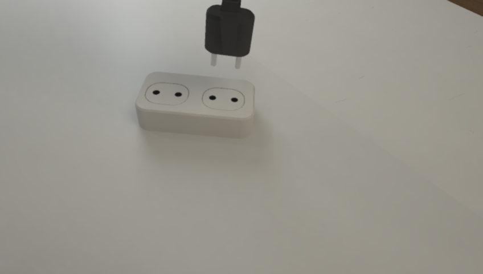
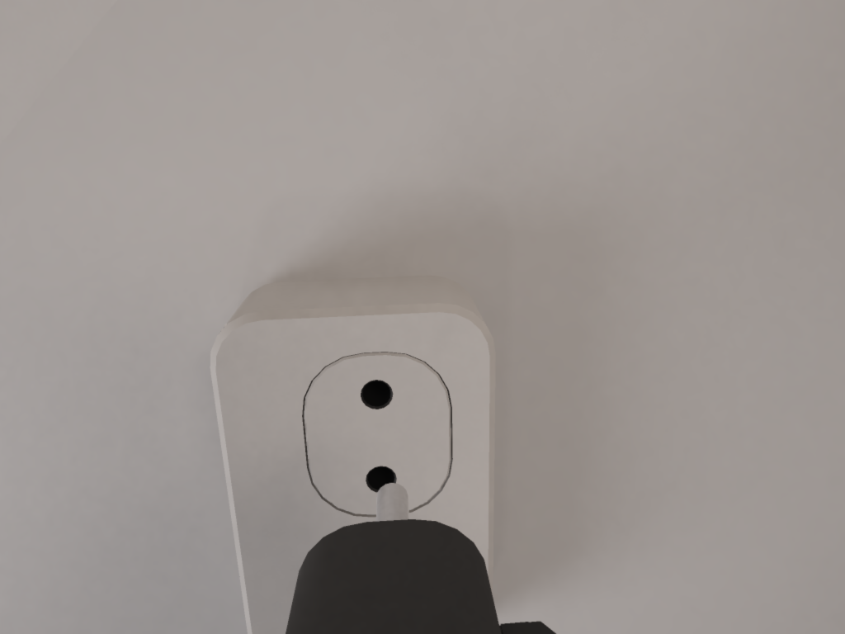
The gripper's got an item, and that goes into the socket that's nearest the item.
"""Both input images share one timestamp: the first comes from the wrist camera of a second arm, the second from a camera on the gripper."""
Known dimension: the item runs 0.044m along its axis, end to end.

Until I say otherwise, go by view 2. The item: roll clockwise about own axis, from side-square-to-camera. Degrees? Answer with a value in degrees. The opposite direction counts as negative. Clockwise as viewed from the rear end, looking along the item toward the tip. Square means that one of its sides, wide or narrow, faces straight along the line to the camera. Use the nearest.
-2.0
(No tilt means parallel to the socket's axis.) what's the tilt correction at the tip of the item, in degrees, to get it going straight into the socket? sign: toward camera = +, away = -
+1.9°
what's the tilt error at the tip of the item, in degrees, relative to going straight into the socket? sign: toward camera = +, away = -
-1.9°
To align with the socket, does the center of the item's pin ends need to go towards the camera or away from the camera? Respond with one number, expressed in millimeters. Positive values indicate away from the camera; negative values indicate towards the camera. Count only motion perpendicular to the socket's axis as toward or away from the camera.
0.2
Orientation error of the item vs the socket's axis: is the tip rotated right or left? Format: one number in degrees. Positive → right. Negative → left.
1.1
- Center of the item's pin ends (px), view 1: (225,66)
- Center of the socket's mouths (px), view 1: (223,98)
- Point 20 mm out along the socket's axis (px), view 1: (224,79)
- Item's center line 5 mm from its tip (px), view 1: (226,60)
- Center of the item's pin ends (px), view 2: (395,552)
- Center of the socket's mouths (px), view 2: (379,438)
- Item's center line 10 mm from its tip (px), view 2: (396,601)
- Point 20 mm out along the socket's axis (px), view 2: (379,496)
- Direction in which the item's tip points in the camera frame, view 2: [-0.05, -0.27, 0.96]
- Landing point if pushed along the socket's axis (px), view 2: (390,436)
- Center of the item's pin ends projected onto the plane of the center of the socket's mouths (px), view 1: (223,100)
